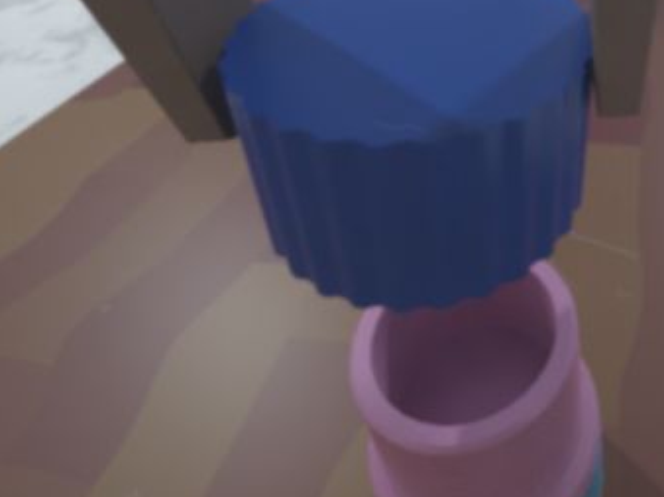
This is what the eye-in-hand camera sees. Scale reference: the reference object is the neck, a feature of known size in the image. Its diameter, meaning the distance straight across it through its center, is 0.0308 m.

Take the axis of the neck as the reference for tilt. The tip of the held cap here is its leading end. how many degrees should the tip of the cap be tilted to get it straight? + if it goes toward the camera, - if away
+3°
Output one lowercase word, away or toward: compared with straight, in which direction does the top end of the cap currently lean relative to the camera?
toward
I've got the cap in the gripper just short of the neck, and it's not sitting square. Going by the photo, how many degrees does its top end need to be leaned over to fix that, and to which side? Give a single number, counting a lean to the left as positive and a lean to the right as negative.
5°
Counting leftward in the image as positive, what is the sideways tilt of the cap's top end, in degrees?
-5°
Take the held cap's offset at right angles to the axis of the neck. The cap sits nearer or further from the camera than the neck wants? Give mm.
Further, 4.3 mm.
